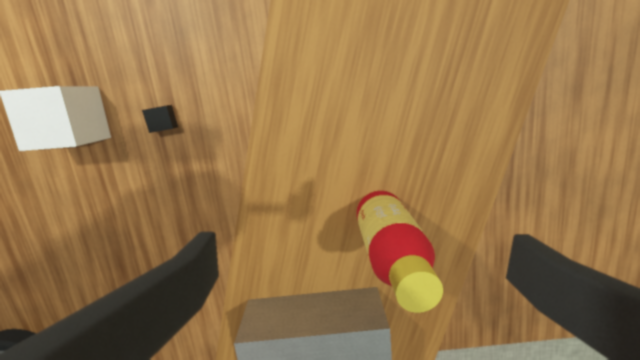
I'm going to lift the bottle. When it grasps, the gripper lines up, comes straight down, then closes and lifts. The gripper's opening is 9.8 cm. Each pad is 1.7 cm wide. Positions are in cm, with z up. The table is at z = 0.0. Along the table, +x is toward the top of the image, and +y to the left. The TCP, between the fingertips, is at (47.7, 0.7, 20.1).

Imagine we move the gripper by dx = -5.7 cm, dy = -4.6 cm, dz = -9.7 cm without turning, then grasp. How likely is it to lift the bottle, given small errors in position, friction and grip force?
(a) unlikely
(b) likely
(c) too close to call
b

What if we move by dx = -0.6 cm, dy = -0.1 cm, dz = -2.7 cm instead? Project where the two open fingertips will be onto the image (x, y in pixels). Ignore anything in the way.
(239, 236) and (472, 238)

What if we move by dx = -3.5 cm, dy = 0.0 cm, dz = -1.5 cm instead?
(235, 315) and (475, 316)
